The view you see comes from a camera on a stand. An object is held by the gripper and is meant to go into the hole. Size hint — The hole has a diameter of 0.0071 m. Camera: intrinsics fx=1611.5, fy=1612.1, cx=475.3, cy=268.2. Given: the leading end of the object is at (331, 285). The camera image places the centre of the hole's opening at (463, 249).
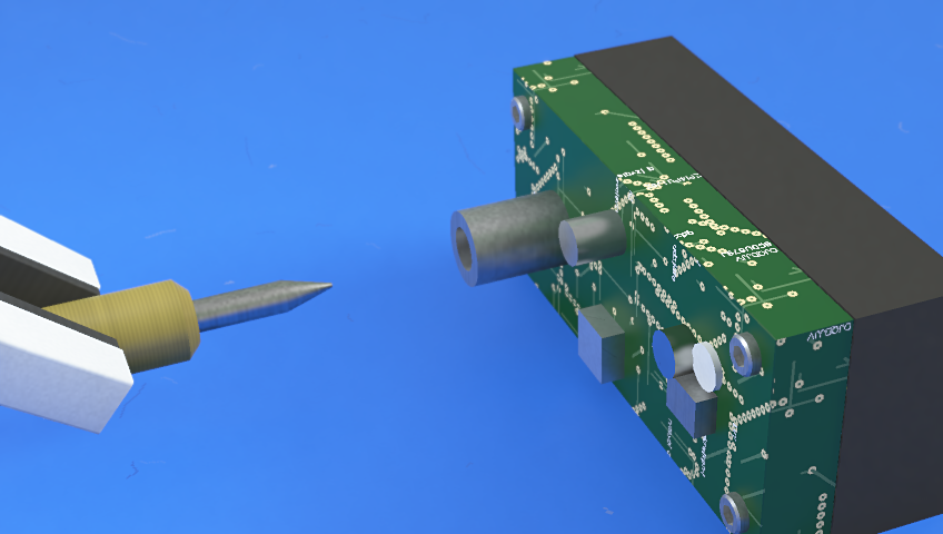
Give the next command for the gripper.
Move the object 0.8 mm up in the image. Then guide it straight in.
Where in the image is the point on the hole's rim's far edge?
(457, 250)
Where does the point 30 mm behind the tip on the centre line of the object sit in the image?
(136, 330)
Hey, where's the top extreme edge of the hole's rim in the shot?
(458, 227)
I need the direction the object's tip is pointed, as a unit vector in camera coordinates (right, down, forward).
[0.93, -0.22, 0.29]
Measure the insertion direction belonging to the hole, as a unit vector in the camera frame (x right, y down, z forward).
[0.93, -0.22, 0.29]
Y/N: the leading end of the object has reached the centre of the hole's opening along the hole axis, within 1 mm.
No
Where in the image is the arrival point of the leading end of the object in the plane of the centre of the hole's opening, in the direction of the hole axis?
(464, 254)
